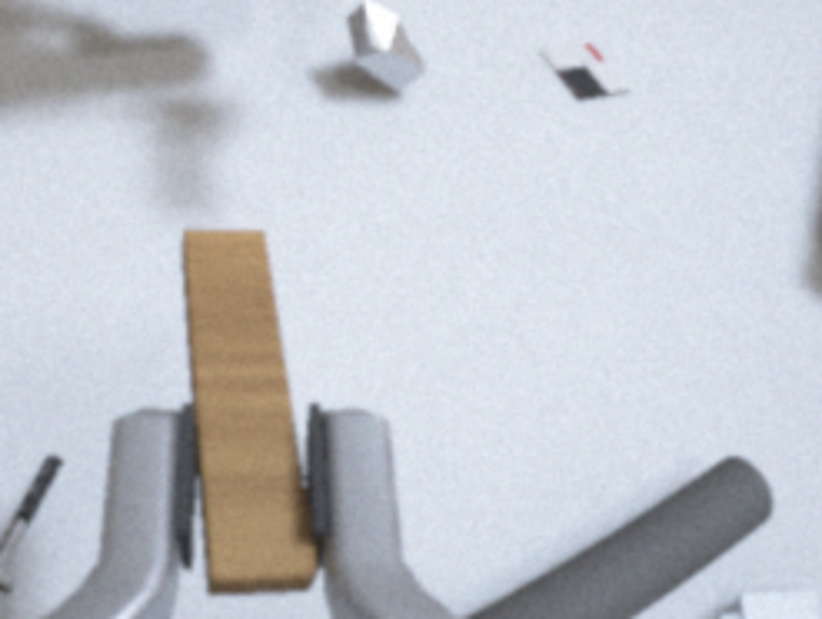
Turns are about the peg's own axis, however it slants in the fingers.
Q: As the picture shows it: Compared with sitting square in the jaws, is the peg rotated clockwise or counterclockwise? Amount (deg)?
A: 7° clockwise
